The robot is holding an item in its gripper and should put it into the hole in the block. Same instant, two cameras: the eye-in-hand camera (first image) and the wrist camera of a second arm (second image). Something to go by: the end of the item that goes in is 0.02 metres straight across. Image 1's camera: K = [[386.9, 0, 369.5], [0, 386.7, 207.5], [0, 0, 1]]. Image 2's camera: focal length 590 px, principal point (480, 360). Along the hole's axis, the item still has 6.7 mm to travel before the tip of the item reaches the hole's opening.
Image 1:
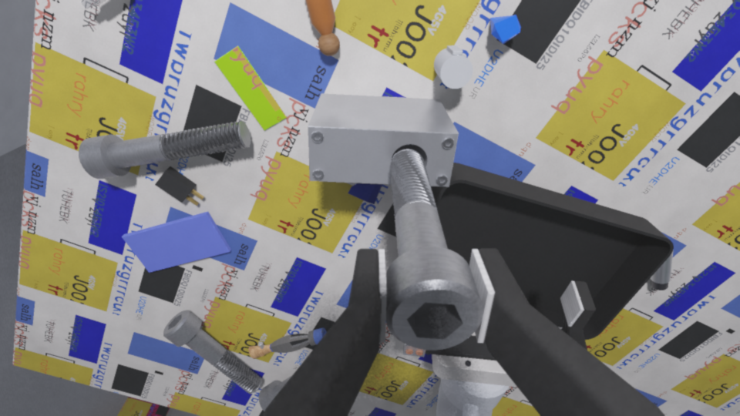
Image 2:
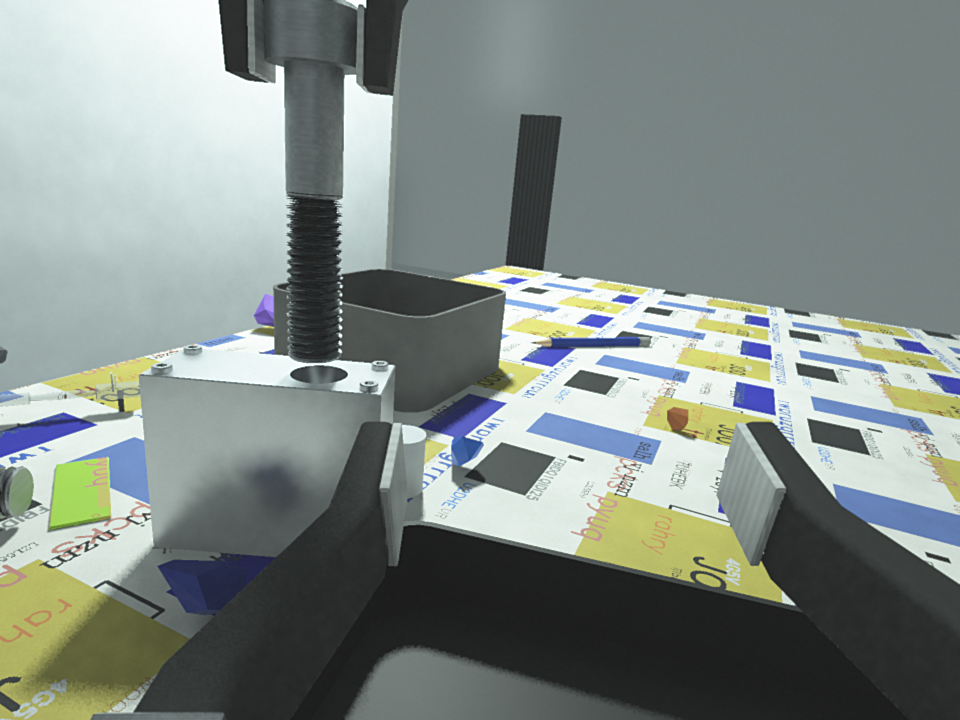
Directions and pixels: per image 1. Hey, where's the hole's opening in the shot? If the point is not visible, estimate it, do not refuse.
(409, 161)

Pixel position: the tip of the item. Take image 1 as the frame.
(406, 164)

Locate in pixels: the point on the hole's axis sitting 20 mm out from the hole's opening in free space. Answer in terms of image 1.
(412, 176)

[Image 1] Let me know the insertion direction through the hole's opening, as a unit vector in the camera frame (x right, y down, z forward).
[0.00, -0.51, 0.86]

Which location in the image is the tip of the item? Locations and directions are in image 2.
(314, 356)

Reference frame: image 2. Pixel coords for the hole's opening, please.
(319, 374)

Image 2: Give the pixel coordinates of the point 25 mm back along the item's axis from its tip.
(314, 291)

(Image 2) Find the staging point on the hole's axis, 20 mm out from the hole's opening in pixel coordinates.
(319, 323)

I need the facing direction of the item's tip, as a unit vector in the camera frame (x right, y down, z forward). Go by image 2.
[-0.08, 0.95, 0.30]

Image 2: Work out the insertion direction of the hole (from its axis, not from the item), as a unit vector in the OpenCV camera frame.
[-0.09, 0.95, 0.30]

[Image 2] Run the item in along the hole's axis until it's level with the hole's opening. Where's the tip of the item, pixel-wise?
(314, 372)

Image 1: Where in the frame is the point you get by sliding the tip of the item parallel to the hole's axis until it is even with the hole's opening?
(406, 159)

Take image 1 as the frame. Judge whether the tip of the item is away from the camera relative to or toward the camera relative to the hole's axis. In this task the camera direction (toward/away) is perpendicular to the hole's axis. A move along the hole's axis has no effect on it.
Toward

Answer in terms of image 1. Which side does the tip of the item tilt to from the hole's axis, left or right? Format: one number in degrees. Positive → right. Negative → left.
0.3

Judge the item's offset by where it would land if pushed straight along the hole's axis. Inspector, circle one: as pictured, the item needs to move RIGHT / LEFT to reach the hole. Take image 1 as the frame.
Right

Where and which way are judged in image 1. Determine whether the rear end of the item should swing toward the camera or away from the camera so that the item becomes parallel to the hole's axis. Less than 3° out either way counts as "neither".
neither

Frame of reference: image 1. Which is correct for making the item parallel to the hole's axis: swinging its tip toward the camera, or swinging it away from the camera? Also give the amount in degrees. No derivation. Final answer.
0.0°

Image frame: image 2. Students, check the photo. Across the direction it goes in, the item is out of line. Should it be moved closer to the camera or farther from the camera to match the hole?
Closer

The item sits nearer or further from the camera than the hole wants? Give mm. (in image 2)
Further, 1 mm.
